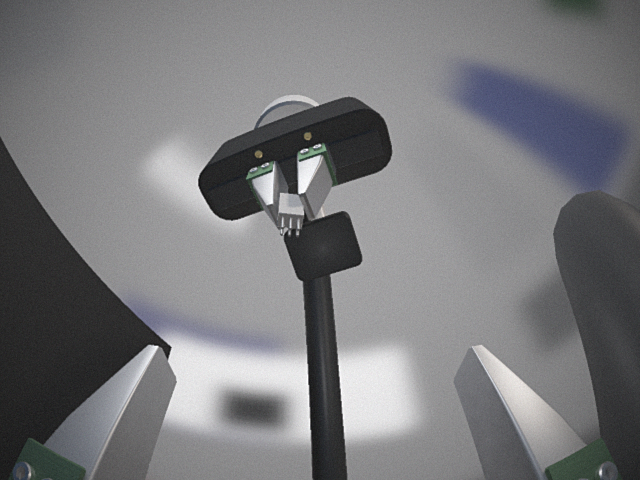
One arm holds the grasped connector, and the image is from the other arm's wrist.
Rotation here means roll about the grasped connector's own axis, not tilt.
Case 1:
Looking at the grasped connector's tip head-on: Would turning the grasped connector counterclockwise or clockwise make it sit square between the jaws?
Counterclockwise
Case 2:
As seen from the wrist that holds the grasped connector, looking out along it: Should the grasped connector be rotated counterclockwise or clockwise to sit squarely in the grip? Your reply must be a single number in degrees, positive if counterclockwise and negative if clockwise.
-29
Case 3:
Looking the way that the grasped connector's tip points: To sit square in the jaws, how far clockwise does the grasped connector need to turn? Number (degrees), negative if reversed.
+29
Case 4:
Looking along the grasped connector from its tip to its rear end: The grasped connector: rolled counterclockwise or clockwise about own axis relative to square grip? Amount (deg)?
29° clockwise
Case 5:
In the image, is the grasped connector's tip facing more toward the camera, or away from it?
Toward
